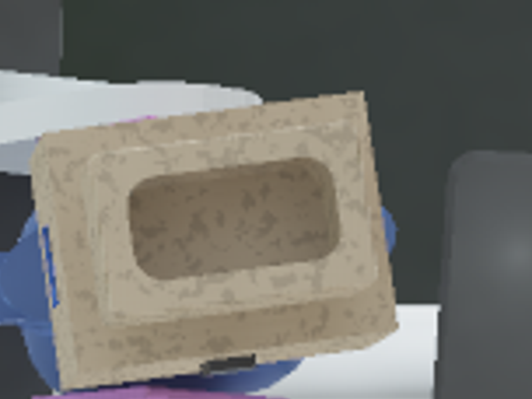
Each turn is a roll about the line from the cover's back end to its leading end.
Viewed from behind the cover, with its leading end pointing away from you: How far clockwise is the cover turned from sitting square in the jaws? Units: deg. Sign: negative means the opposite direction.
9
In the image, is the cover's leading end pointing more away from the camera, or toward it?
toward
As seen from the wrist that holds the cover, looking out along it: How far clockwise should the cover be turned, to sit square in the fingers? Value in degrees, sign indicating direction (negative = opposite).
-9
